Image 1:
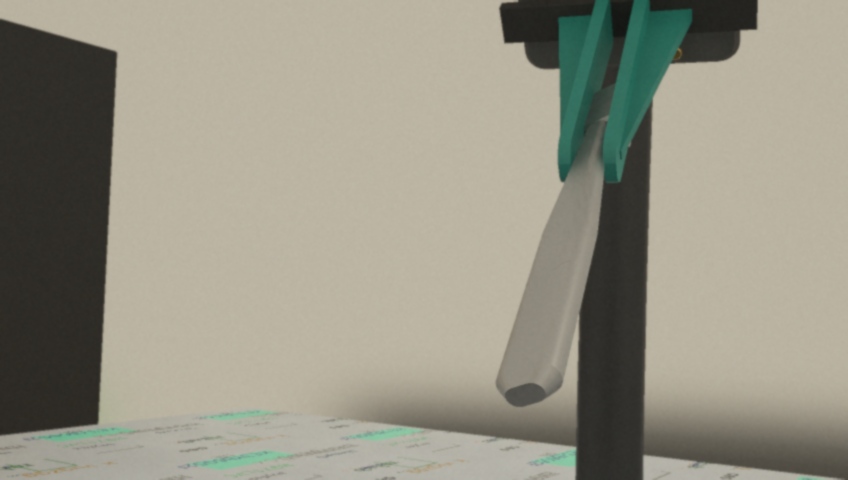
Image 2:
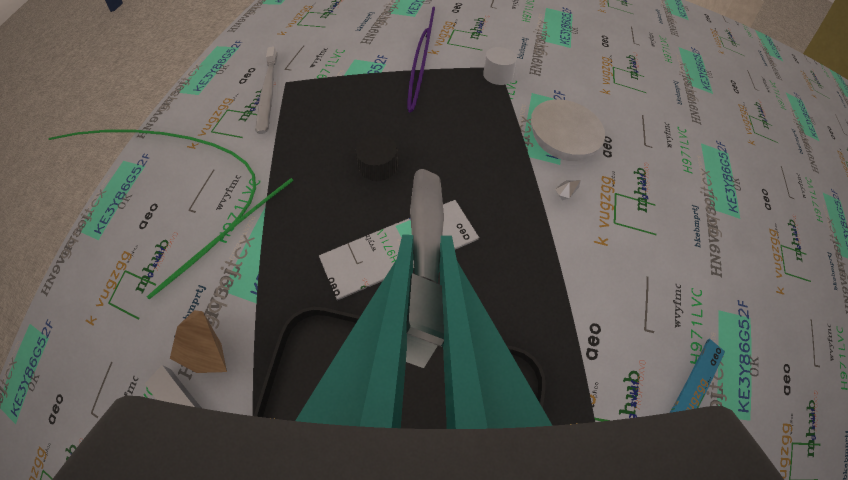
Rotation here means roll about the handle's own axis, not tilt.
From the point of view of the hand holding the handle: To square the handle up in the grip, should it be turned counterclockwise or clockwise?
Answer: counterclockwise
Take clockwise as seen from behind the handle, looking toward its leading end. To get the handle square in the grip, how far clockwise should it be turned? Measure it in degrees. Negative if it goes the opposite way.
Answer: -24
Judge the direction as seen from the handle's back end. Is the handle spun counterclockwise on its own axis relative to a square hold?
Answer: no
